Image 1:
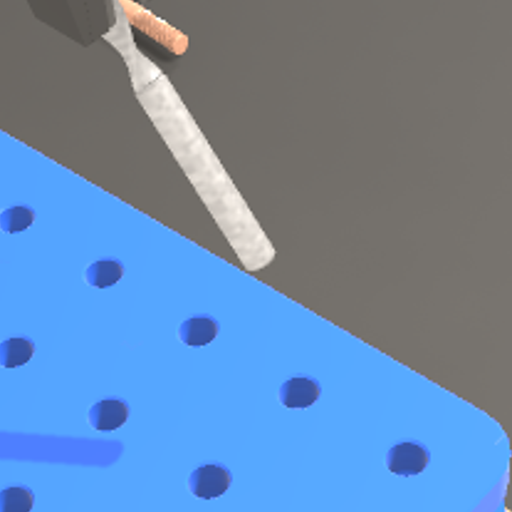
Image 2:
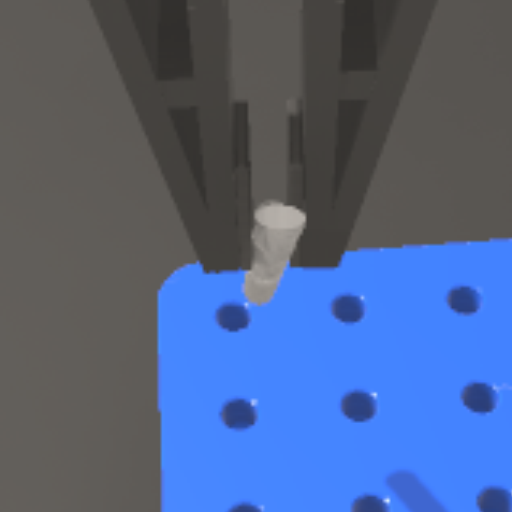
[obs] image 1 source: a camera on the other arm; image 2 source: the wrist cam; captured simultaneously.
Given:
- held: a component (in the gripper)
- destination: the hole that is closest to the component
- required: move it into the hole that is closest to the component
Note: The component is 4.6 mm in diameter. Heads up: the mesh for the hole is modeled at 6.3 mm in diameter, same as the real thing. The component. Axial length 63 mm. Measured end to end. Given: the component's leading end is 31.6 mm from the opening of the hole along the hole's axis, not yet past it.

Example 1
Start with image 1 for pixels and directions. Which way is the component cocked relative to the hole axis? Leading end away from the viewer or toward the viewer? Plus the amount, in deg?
Toward, 25°
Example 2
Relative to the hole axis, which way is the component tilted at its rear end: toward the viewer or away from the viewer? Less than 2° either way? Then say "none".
Away
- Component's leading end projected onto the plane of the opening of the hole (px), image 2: [263, 413]
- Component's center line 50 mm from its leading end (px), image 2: [274, 238]
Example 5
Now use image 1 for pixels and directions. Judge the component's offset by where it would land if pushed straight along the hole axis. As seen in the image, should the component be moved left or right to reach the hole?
Right
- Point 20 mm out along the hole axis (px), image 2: [234, 340]
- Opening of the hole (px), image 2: [240, 413]
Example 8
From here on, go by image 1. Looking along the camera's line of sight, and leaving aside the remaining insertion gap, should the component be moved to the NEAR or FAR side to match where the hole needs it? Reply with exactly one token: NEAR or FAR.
FAR
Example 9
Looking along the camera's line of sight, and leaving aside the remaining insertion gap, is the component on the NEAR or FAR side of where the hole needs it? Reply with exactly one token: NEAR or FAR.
NEAR
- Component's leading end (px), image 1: [262, 262]
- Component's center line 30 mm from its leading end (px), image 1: [141, 70]
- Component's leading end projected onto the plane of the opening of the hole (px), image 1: [279, 407]
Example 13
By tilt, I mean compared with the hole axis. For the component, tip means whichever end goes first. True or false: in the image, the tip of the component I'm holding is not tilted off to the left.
True
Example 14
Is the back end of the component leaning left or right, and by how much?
Left, 25°
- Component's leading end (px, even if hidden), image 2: [259, 288]
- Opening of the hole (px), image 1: [298, 391]
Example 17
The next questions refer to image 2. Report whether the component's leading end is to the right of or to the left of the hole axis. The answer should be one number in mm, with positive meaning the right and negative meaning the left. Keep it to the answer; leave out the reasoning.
4
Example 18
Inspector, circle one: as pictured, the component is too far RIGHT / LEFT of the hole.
Right
